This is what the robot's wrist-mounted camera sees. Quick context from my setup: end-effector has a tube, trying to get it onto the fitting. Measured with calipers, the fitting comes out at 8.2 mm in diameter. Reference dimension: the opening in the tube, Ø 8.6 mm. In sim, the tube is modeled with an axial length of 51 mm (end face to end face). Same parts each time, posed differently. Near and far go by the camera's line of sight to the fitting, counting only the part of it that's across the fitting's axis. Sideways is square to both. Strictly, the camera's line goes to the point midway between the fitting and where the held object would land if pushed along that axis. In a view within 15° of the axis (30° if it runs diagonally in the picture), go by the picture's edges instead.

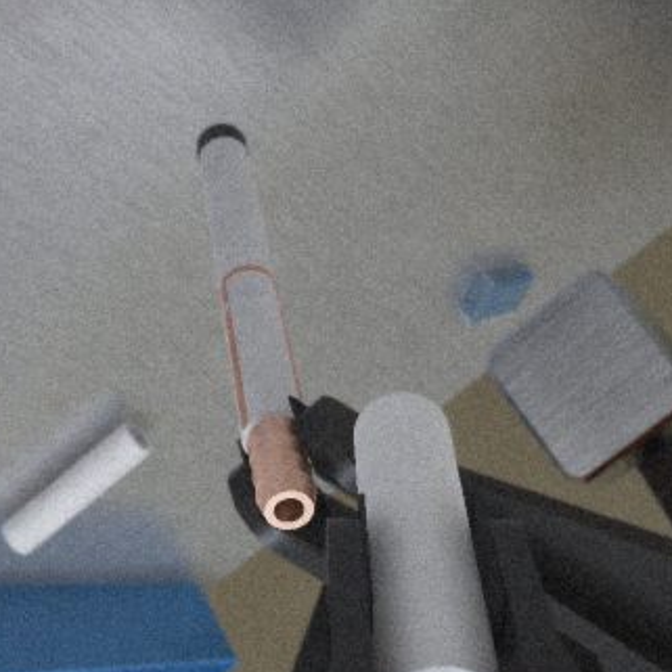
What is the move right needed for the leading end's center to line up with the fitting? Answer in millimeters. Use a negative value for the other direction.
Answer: -16
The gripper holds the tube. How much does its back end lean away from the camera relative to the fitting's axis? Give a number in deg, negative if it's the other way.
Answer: -8
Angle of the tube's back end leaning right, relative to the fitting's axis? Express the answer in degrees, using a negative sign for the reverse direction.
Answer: -5
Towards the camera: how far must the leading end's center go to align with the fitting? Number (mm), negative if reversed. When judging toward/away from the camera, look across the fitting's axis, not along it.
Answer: -9
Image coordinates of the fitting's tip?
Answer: [289, 510]

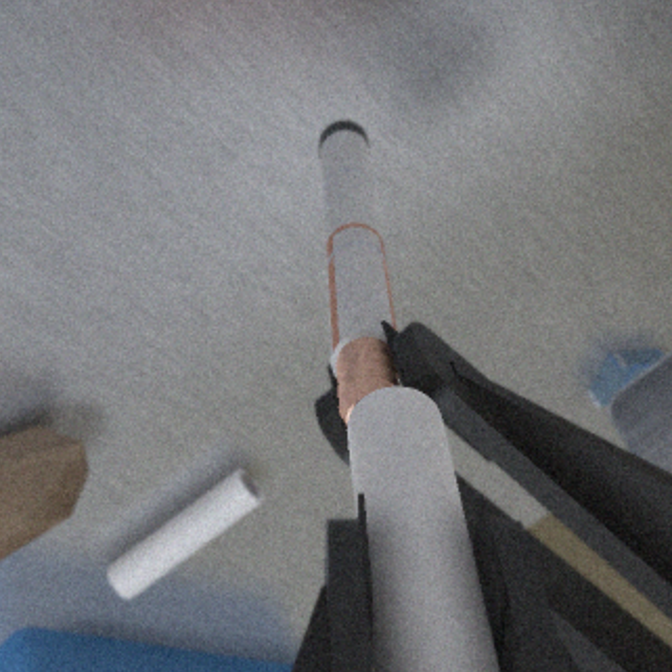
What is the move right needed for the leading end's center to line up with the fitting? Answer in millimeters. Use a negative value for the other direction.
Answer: -3
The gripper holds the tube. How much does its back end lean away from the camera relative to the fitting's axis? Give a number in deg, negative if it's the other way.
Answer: +2
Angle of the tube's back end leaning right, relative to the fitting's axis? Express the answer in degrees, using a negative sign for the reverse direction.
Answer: +1
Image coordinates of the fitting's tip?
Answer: [372, 418]

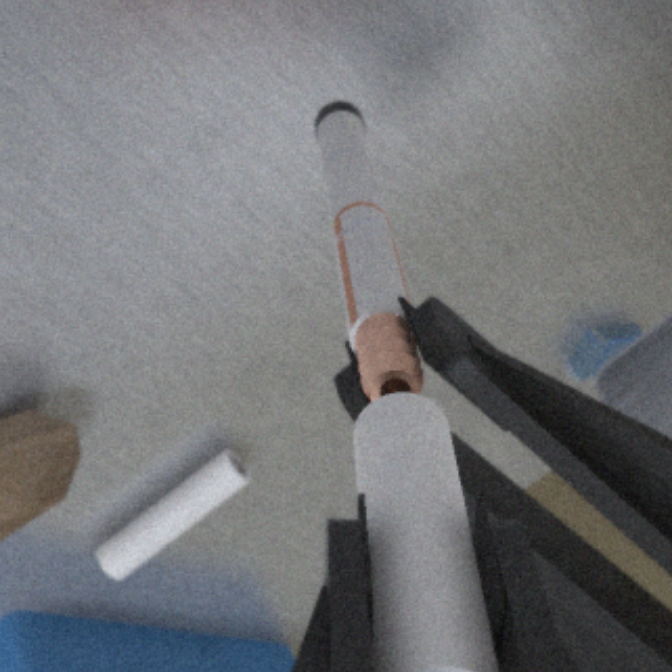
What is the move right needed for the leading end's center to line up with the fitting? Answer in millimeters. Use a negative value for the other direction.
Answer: 0
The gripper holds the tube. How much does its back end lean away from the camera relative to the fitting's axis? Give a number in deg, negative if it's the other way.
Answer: -1
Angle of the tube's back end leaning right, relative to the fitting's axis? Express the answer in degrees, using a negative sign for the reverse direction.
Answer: -2
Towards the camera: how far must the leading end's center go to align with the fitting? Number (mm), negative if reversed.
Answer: +2
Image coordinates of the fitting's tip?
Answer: [395, 392]

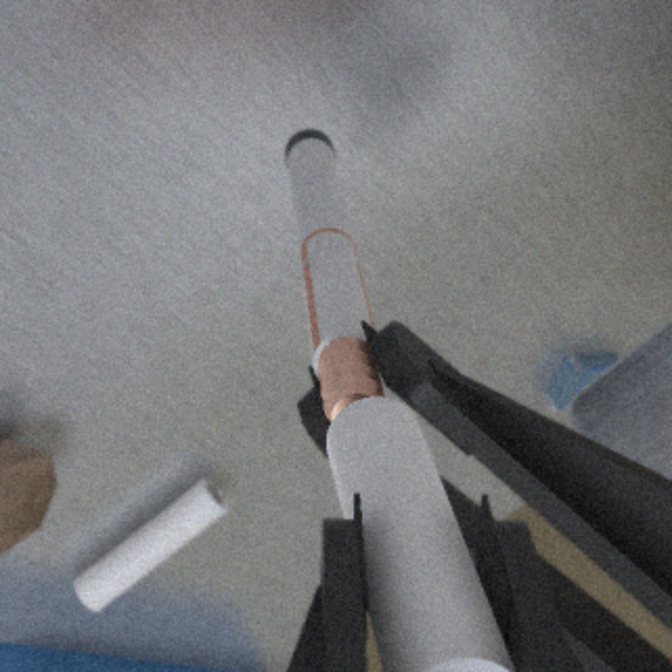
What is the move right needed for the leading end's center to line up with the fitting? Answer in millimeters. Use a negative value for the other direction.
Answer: -2
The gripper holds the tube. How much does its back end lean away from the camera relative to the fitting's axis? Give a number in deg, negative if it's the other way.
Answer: 0
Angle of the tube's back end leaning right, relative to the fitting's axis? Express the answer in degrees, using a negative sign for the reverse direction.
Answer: +3
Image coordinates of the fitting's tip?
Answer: [356, 415]

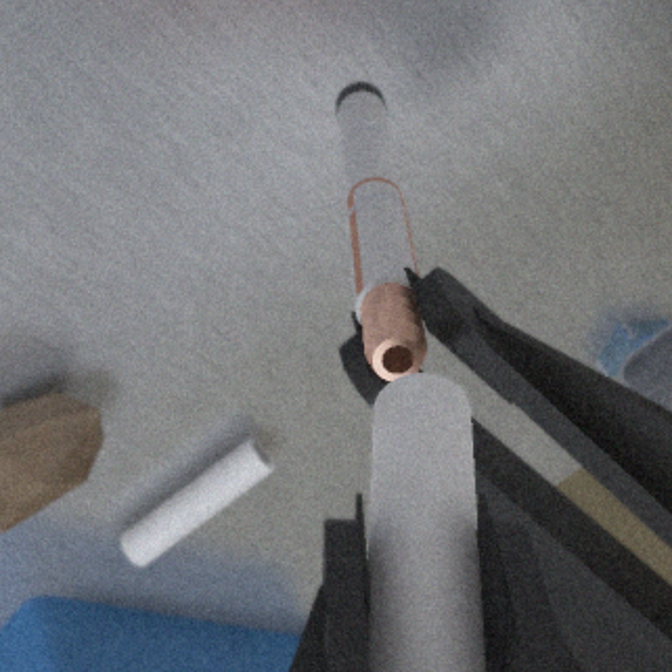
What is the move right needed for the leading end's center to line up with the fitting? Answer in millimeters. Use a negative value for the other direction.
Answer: -2
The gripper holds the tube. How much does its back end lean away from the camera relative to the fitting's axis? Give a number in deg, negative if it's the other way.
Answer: +7
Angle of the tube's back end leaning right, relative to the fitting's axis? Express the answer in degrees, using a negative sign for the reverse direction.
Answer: -5
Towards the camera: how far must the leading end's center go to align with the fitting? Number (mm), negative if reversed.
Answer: +3
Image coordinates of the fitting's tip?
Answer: [397, 360]

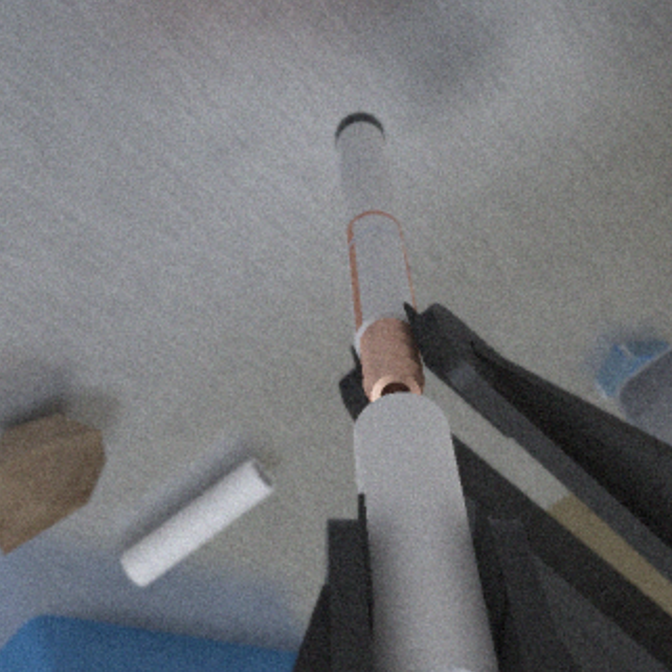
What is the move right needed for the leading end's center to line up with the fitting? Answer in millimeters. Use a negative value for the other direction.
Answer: 0
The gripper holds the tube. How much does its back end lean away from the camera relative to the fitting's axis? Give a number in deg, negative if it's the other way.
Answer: 0
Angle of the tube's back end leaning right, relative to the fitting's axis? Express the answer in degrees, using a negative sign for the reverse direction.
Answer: 0
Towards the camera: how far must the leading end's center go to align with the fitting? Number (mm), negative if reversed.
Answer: 0
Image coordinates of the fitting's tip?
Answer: [395, 395]

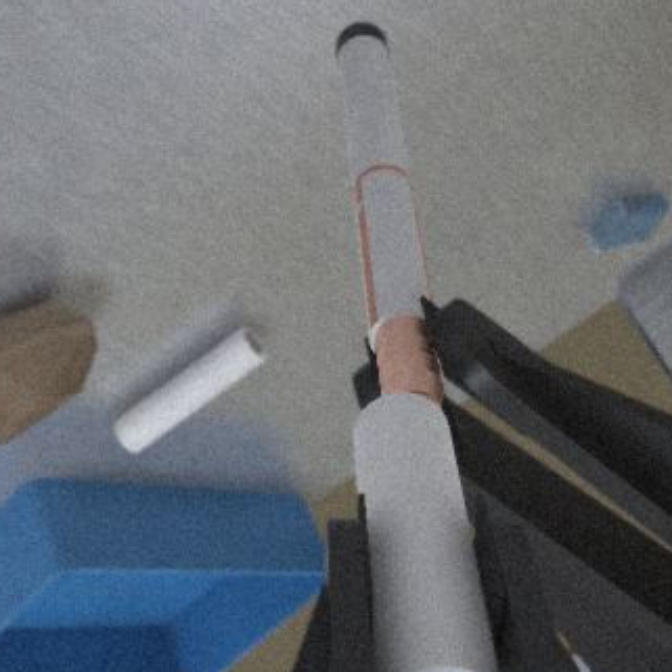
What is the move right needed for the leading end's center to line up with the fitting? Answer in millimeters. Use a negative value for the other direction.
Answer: +2
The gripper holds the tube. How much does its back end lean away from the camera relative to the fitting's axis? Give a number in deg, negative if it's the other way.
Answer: -10
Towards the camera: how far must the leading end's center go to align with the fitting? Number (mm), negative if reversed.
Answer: 0
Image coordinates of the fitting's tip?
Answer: [415, 410]

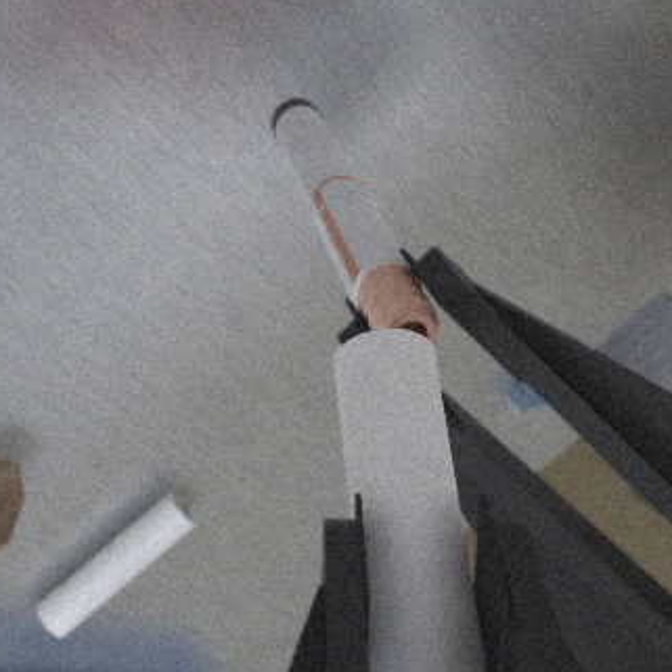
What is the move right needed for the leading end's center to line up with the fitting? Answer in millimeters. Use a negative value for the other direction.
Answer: +4
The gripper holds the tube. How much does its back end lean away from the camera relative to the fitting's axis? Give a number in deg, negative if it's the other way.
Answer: +31
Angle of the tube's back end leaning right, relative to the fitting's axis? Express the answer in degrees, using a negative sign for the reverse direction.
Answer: -15
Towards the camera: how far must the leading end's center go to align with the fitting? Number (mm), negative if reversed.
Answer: -2
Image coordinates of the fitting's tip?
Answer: [411, 336]
